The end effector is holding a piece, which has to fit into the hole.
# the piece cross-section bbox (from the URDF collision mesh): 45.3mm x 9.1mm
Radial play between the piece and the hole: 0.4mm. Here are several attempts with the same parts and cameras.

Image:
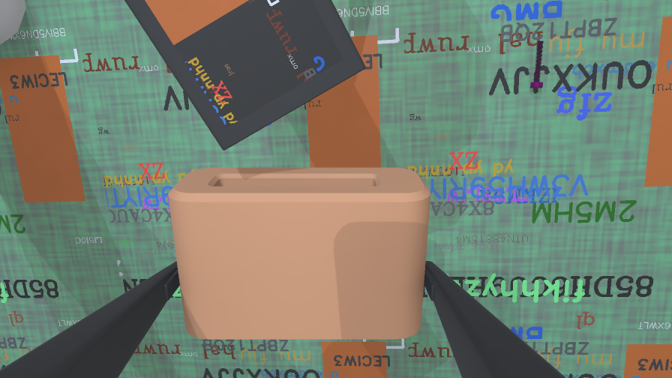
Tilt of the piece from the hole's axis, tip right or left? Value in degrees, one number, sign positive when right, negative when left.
+29
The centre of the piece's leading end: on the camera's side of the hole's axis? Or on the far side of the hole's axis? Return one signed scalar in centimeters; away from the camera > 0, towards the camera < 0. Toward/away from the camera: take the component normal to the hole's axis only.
+0.40
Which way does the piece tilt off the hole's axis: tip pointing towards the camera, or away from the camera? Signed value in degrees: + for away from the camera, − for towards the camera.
-3
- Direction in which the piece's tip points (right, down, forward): [0.49, 0.83, 0.29]

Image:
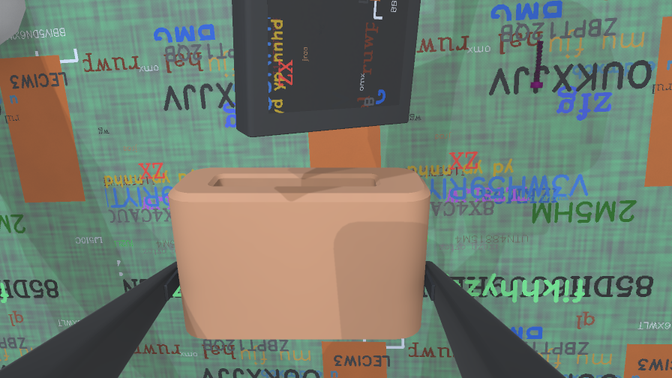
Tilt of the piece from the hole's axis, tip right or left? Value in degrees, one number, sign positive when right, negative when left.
-2
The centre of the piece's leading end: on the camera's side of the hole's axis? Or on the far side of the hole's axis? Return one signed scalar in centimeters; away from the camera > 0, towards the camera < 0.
-1.21
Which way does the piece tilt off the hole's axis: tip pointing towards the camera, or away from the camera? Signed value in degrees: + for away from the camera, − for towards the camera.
+1
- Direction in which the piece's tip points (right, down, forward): [-0.04, 0.94, 0.35]

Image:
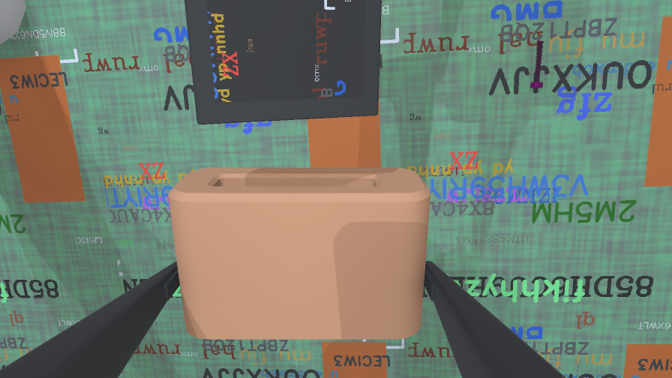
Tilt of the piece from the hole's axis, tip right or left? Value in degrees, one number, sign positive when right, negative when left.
0
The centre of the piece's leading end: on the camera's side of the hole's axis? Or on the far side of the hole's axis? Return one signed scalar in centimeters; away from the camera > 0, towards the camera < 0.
-0.81
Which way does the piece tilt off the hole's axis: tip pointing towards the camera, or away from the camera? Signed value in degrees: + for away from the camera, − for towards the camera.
0
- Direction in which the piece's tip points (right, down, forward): [0.00, 0.94, 0.33]

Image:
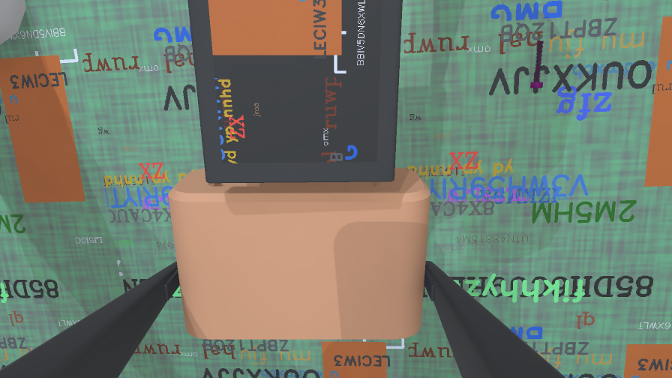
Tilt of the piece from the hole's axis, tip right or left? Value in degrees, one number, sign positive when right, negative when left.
0
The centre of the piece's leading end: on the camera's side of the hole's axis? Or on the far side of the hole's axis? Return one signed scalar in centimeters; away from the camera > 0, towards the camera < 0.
-1.63
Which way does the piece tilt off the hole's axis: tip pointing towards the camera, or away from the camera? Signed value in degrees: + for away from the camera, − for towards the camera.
0
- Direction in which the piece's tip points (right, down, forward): [0.00, 0.94, 0.33]
